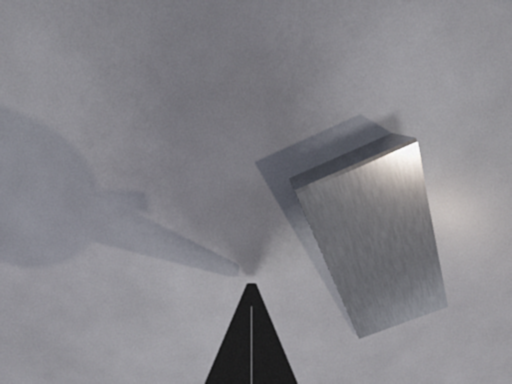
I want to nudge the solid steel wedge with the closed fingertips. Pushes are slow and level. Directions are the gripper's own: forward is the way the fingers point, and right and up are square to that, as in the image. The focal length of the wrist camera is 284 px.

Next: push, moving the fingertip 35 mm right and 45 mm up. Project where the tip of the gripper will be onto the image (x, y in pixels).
[326, 205]

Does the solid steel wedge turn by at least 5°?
Yes

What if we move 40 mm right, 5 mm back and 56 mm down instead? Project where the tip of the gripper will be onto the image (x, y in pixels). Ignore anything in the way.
[323, 380]

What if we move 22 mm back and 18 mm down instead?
[251, 352]
